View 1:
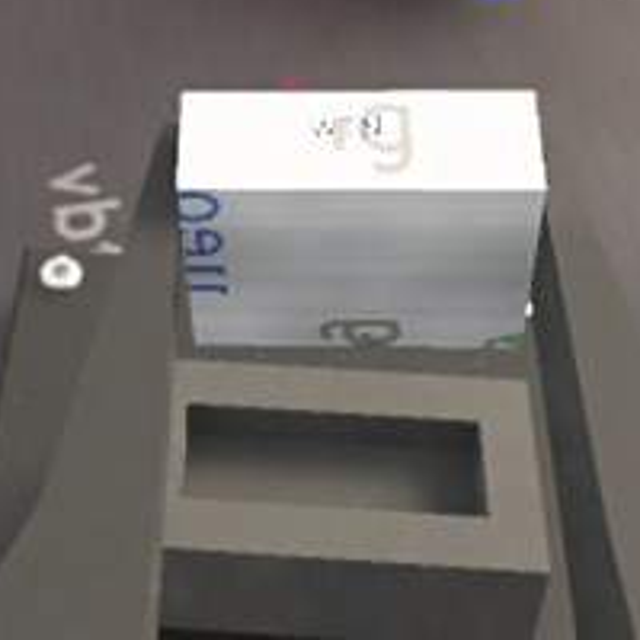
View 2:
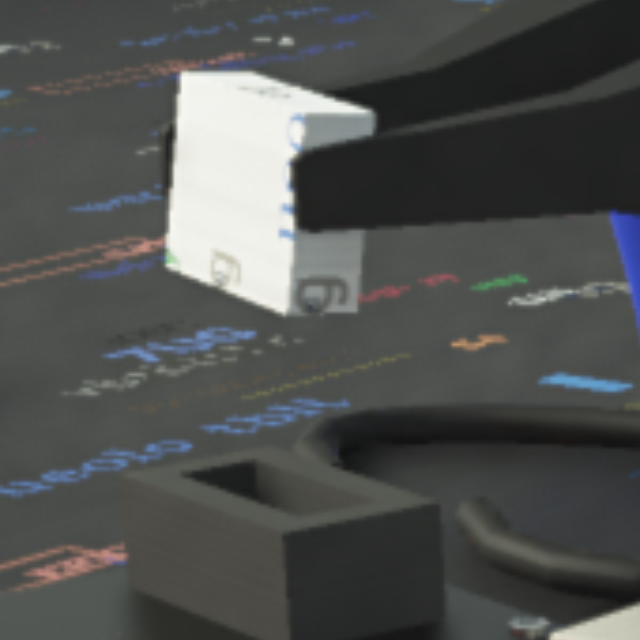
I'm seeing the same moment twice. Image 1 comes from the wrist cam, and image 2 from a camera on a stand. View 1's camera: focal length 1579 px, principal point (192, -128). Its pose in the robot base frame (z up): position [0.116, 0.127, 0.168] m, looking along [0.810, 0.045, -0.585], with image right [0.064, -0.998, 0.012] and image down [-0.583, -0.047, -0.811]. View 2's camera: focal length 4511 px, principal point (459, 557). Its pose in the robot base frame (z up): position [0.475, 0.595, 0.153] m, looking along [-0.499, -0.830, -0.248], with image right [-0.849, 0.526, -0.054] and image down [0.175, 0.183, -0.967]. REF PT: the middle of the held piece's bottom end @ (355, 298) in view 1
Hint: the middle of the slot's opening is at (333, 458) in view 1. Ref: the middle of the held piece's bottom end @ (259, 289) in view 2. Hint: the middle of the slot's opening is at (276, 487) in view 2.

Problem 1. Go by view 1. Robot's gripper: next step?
Swing the held piece's top 3 degrees right and 8 degrees to the far side, pivoting on its leading end. Then slide it straight in.
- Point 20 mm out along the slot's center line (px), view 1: (346, 334)
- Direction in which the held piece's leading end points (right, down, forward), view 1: [0.06, 0.73, 0.68]
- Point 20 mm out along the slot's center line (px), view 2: (266, 329)
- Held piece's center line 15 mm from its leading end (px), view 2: (270, 169)
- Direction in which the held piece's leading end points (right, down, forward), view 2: [-0.09, 0.97, 0.23]
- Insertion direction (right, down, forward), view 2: [0.05, 0.97, 0.25]
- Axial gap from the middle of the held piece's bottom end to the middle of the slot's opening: 25.0 mm
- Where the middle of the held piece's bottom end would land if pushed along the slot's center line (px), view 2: (272, 487)
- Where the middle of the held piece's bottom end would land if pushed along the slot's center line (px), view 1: (338, 456)

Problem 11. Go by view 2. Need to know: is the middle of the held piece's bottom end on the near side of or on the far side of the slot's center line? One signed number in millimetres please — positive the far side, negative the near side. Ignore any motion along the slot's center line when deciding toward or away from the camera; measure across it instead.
0.3
